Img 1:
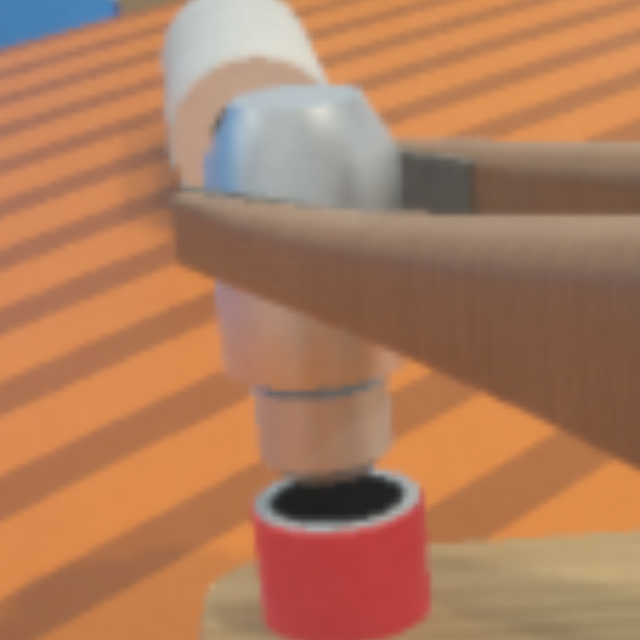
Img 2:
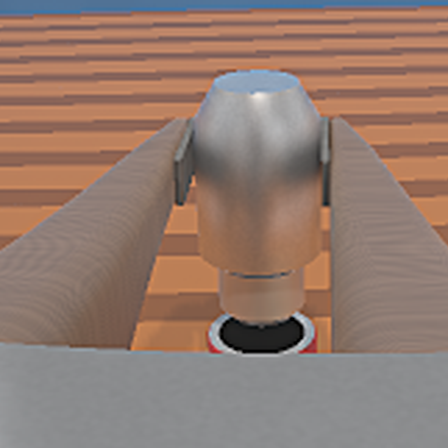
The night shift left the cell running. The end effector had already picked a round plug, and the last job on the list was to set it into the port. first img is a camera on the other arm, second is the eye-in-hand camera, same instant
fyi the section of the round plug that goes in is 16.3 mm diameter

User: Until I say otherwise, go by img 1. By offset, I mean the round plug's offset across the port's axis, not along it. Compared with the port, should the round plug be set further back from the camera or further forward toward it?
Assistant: Further forward

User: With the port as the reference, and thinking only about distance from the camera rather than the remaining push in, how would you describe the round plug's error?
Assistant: Further from the camera than the target
